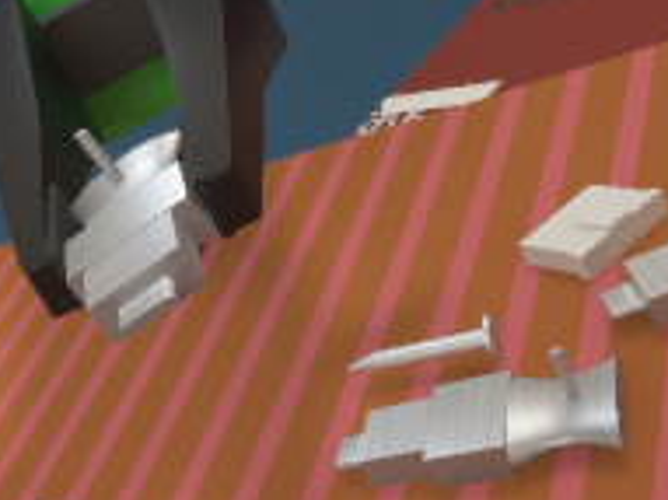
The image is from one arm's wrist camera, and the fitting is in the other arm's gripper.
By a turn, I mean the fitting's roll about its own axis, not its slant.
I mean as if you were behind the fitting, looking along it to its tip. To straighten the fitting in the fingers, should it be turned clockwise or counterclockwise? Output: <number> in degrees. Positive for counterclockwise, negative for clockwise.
8.8

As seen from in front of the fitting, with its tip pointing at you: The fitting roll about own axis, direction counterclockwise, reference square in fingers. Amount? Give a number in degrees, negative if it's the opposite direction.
8.8

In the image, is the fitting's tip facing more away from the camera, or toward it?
toward
